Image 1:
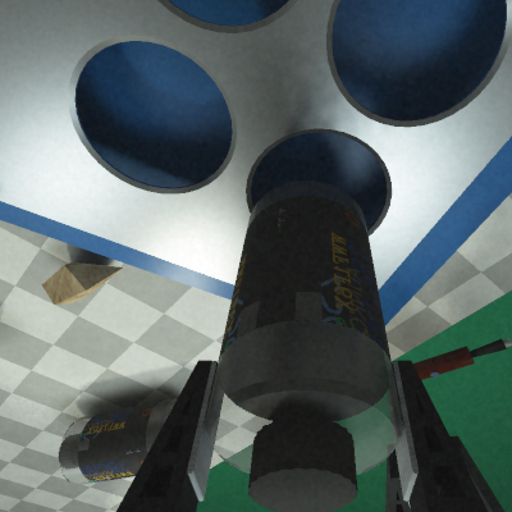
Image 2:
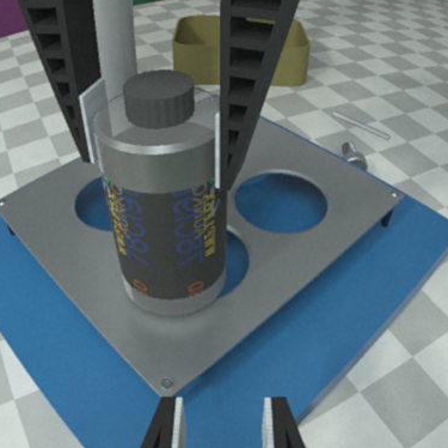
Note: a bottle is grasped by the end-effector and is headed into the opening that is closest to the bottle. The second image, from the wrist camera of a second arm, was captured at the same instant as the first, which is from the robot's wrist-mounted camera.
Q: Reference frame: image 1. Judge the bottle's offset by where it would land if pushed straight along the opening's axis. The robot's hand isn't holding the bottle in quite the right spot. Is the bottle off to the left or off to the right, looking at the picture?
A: It's off to the left.
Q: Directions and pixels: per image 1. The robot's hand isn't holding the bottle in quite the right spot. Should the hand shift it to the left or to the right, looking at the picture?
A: It should shift it to the right.
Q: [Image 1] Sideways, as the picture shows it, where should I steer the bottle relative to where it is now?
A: Further right
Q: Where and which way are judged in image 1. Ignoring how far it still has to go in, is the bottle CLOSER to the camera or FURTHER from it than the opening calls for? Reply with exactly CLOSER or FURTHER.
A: FURTHER
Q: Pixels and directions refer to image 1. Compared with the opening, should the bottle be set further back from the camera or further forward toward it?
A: Further forward
